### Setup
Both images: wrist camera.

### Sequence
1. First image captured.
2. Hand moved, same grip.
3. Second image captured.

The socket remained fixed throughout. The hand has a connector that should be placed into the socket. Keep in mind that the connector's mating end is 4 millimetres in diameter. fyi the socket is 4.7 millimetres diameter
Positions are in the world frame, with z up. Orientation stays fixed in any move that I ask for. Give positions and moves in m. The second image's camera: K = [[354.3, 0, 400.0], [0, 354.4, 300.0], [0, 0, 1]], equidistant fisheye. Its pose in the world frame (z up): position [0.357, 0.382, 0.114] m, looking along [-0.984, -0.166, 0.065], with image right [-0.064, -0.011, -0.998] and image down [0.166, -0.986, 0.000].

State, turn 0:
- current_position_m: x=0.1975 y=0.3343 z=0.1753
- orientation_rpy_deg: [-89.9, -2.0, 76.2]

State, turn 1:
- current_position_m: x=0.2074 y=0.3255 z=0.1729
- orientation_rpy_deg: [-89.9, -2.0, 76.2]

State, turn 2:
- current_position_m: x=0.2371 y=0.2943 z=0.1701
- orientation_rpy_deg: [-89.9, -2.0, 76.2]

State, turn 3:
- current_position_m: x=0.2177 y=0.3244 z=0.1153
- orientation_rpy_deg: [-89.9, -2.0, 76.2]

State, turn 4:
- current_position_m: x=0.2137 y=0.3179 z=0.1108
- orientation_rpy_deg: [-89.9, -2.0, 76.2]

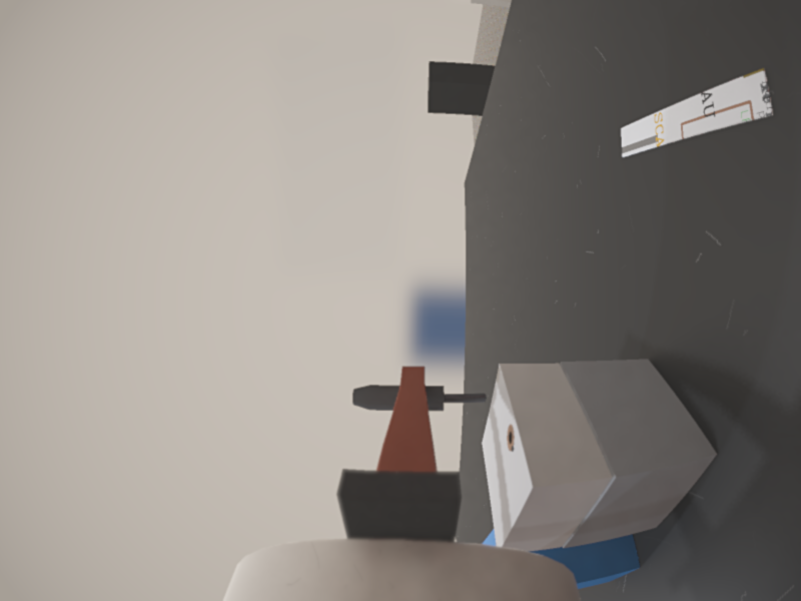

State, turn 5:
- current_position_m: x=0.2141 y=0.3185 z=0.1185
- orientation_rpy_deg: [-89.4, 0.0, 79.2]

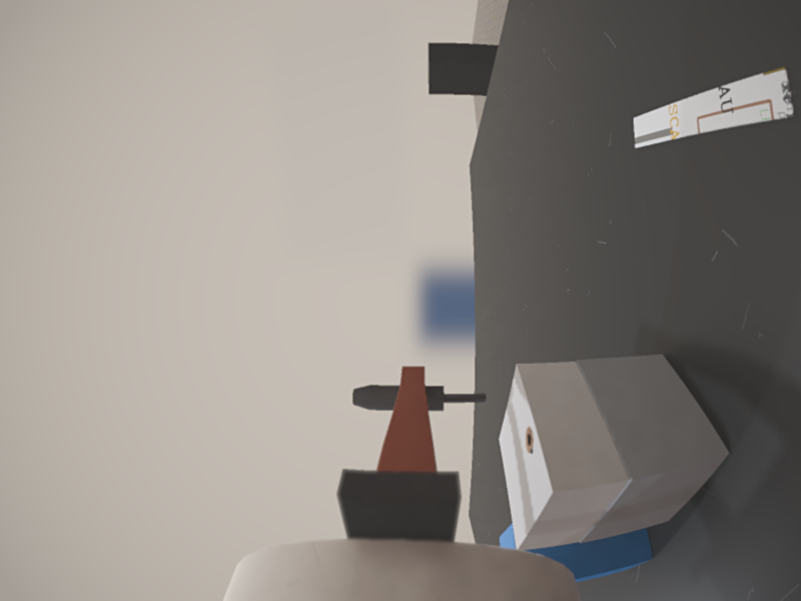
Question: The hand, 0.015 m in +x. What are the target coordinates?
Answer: x=0.2291 y=0.3185 z=0.1185
